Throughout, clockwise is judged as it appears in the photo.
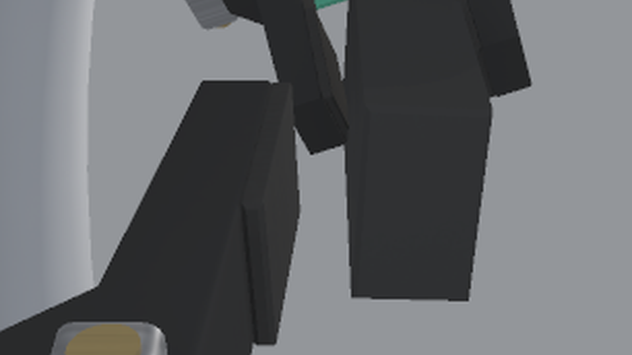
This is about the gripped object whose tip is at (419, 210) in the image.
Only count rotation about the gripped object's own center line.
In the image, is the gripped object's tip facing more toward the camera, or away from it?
toward

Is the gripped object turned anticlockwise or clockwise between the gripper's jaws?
clockwise

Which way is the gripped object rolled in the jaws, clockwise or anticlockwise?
clockwise
